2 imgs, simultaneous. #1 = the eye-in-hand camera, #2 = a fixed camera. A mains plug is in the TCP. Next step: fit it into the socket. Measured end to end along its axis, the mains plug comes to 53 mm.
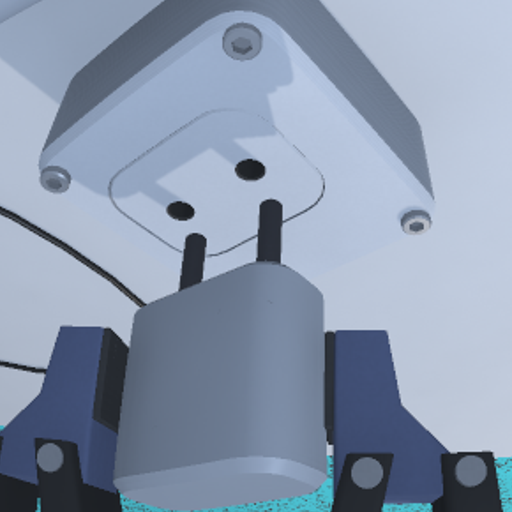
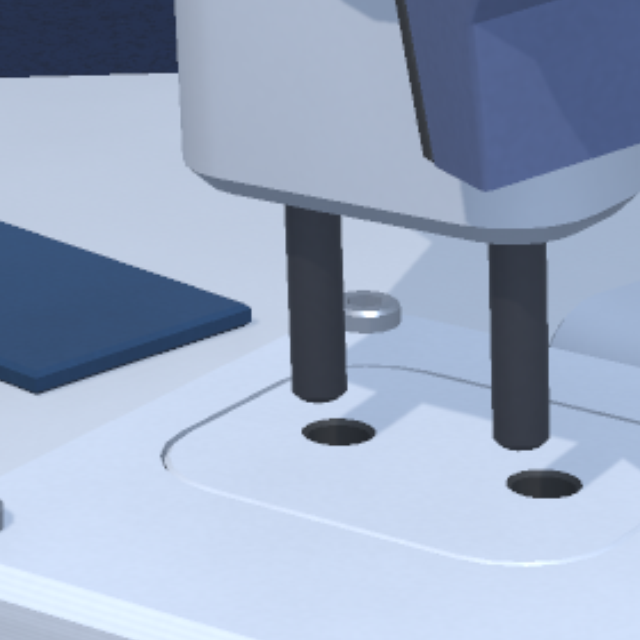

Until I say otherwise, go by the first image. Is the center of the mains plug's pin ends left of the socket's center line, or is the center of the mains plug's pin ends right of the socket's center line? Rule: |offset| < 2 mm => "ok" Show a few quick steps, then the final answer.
Leading end at (232, 221), socket at (213, 191)
Gap along the axis ≈ 5.1 mm
Pushed straight in, it lands at (233, 202)
Its miss has a component of 21.1 px right
Scale that way ≈ 4.99 px/mm
Offset = 21.1 / 4.99 = 4.2 mm
So: right

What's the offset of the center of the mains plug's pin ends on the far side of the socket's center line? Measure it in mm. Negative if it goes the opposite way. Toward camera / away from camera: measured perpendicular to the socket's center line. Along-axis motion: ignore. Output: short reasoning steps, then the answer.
The first image: leading end at (232, 221), socket at (213, 191)
The second image: leading end at (418, 418), socket at (439, 457)
Let g be the gap along the axis, d the offset away from the first image's camera, and s the offset to the right in the first image
s ≈ 4.2 mm
In the first image it looks 5.5 mm out along the axis: 0.73 g + 0.68 d - 0.02 s = 5.5
In the second image it looks -1.7 mm across the axis (right is positive): -0.98 d + 0.22 s = -1.7
Solving: g = 5.2 mm, d = 2.7 mm
So: 2.7

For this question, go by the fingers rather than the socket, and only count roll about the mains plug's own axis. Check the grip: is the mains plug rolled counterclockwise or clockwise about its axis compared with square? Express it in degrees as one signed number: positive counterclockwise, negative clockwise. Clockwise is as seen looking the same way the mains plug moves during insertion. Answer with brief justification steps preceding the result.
Across its leading end, its midline runs from (188, 241) to (280, 200)
Square in the fingers, that would run from (175, 224) to (291, 219)
So it's rolled about 30° counterclockwise
So: 30

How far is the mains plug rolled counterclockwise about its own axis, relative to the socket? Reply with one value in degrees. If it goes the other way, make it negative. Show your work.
Across its leading end, its midline runs from (188, 241) to (280, 200)
Matched to the socket, that would run from (191, 242) to (278, 198)
So it's rolled about 3° clockwise
So: -3

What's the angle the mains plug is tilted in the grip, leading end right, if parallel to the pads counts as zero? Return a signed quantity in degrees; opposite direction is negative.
-2

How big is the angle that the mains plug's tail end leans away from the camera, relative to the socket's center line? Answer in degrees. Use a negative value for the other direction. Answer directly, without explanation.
3

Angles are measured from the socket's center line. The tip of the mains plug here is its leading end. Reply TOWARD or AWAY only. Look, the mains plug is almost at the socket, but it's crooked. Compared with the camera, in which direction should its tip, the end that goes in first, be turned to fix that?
AWAY

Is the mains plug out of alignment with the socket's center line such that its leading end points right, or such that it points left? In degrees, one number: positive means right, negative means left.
0
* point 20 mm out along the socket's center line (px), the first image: (204, 273)
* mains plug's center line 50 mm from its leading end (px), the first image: (215, 474)
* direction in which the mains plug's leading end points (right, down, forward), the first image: [-0.04, -0.83, 0.56]
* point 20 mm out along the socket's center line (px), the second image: (445, 215)
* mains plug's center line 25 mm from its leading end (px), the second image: (409, 106)
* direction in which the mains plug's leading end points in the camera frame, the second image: [0.03, 0.96, 0.28]
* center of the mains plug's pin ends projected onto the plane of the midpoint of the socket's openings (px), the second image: (417, 479)

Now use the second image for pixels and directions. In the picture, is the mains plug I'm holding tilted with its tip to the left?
No

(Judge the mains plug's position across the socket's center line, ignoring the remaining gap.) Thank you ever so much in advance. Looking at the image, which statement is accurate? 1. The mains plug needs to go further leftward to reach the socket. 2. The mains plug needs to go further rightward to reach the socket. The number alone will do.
2

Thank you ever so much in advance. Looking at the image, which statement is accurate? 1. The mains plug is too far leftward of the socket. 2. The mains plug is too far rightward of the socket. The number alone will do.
1
